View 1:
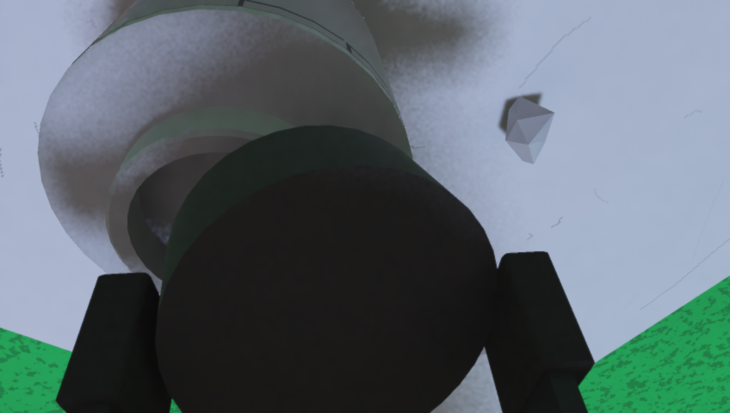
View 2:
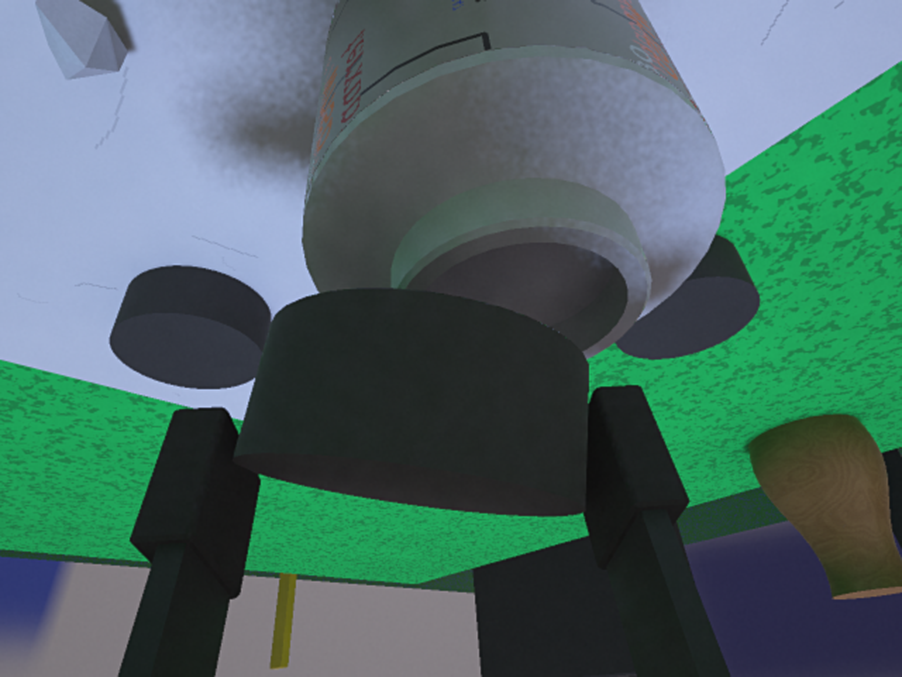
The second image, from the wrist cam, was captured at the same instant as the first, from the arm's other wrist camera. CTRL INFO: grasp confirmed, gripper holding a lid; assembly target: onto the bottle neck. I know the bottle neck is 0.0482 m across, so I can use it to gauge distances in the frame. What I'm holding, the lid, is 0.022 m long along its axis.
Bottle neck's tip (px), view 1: (229, 235)
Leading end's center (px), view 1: (315, 261)
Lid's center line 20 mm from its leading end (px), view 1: (339, 322)
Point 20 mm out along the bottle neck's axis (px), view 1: (216, 308)
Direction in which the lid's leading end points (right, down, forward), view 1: [-0.28, -0.39, 0.88]
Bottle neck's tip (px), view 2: (520, 317)
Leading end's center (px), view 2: (429, 362)
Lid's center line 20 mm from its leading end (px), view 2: (412, 478)
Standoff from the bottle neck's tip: 9.3 mm
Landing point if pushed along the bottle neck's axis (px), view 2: (427, 319)
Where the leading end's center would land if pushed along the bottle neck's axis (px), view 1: (314, 231)

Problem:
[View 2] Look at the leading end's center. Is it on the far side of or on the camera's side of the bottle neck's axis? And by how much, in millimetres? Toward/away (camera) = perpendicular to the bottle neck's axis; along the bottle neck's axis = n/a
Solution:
Camera's side, 2.6 mm

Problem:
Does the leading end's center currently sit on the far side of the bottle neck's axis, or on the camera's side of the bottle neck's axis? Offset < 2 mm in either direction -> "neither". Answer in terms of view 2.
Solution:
Camera's side

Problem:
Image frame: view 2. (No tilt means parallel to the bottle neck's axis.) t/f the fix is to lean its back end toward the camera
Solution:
true

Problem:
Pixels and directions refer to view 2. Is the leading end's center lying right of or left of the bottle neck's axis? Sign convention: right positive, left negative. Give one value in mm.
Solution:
-17.1

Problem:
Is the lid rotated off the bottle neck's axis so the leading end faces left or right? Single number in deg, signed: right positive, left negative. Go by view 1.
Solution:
-8

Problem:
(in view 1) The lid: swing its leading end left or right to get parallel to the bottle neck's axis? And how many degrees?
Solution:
Right, 8 deg
